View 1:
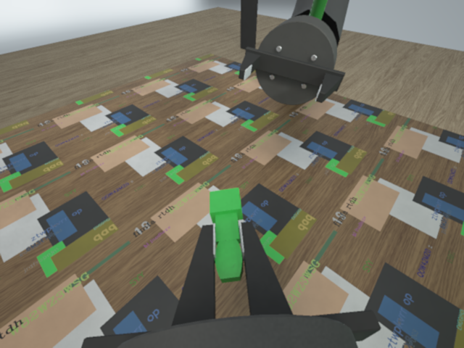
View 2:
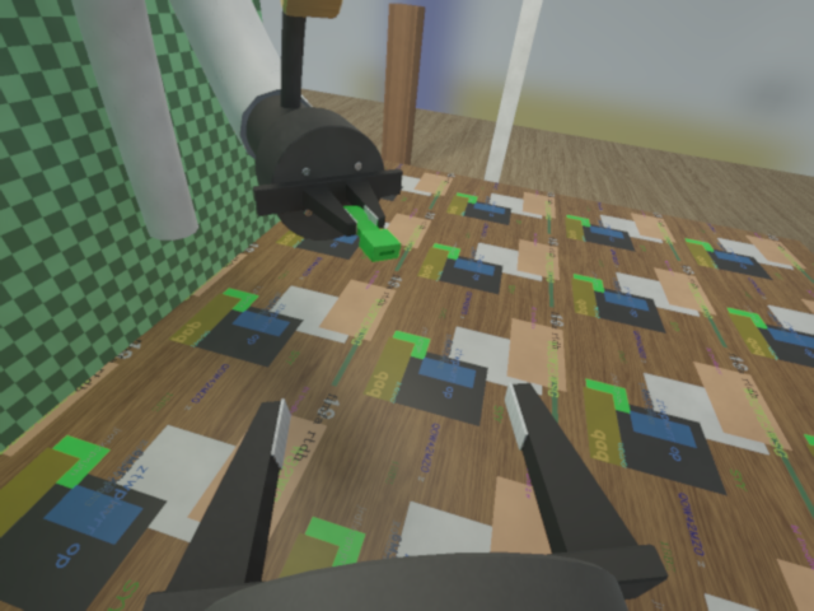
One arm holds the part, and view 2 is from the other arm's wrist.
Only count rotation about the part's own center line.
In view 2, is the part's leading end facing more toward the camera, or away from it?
toward
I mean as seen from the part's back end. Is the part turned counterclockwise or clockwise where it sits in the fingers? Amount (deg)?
6° counterclockwise
